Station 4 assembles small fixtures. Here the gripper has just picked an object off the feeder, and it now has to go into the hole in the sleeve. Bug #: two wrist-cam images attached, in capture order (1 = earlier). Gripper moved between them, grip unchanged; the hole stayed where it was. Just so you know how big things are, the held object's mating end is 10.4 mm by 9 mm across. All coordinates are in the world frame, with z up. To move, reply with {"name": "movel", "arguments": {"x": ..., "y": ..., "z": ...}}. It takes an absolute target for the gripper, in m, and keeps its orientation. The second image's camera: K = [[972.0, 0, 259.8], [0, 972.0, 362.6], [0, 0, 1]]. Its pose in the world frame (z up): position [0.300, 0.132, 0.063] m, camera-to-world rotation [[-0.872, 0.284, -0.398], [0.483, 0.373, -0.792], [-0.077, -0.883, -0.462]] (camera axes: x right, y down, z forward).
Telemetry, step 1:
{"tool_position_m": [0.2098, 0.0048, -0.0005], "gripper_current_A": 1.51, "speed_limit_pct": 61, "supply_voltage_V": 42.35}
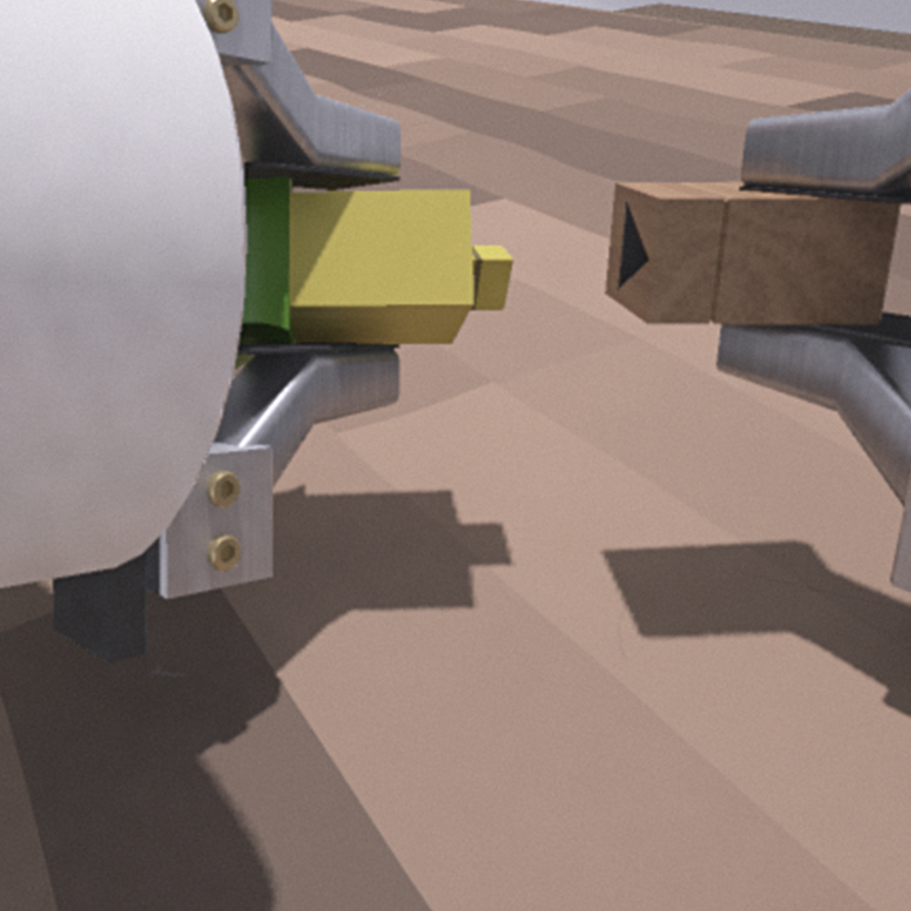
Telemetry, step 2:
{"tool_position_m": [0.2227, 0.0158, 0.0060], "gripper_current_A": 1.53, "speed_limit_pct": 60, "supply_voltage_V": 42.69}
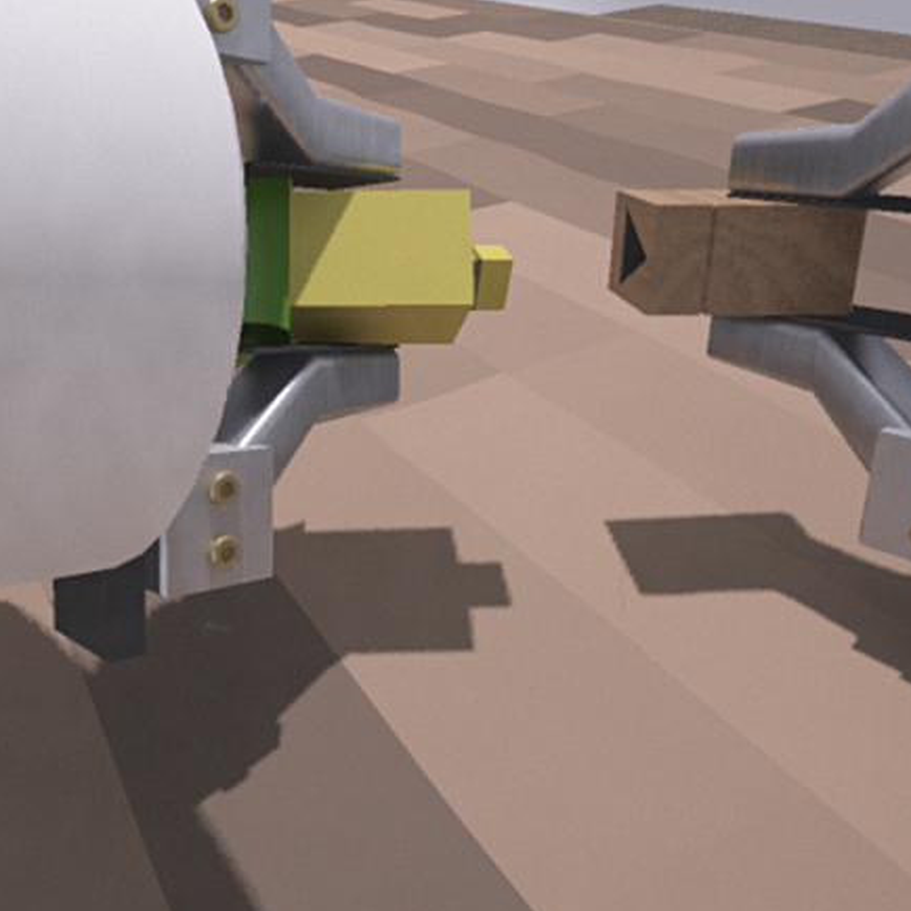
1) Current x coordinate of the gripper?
0.2227 m

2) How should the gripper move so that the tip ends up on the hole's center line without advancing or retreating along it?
{"name": "movel", "arguments": {"x": 0.2199, "y": 0.0112, "z": 0.0072}}

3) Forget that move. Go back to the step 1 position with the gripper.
{"name": "movel", "arguments": {"x": 0.2098, "y": 0.0048, "z": -0.0005}}
